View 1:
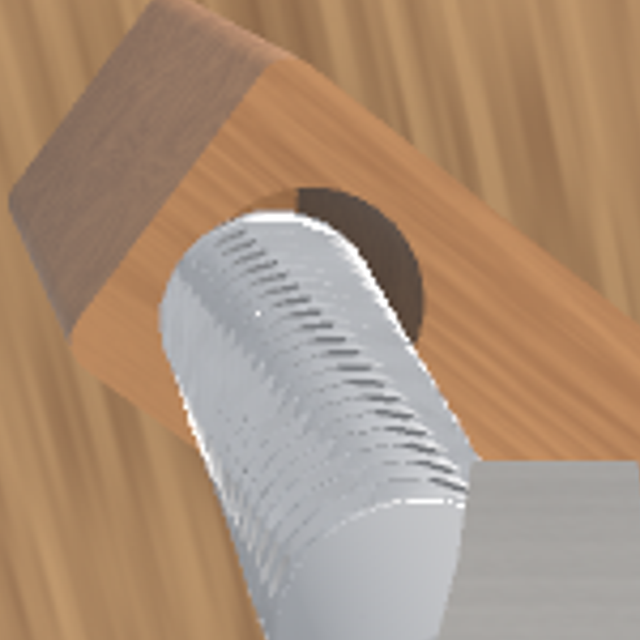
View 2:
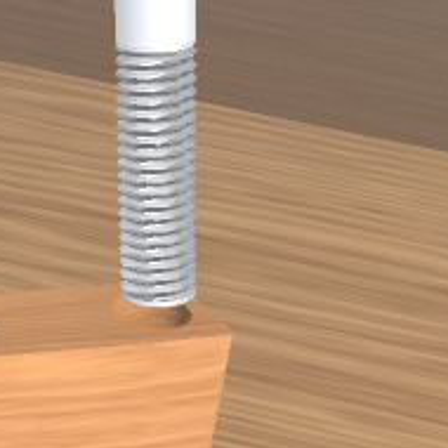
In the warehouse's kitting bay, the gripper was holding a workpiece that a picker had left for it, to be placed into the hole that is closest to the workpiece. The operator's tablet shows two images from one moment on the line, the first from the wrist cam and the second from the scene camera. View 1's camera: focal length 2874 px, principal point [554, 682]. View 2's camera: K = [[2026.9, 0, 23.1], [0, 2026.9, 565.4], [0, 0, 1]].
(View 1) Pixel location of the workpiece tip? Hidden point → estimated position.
[268, 313]
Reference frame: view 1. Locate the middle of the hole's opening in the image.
[310, 304]
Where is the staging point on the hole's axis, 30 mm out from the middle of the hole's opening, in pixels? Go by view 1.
[367, 363]
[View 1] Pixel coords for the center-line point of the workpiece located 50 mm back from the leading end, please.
[371, 538]
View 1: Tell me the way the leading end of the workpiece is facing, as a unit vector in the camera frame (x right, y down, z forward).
[-0.24, -0.44, 0.86]
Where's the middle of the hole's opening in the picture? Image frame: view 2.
[151, 310]
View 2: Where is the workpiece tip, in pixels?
[158, 295]
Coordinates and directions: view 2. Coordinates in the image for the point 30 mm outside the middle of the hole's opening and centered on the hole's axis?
[169, 200]
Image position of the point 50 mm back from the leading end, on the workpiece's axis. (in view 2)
[156, 102]
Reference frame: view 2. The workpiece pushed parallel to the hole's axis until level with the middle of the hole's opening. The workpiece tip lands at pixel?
[156, 305]
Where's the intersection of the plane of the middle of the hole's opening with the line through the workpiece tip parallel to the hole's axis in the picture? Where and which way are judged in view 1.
[264, 308]
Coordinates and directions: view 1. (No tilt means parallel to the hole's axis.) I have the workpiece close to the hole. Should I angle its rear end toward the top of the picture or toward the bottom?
Top
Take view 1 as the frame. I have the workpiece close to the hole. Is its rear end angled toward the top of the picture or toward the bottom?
Bottom
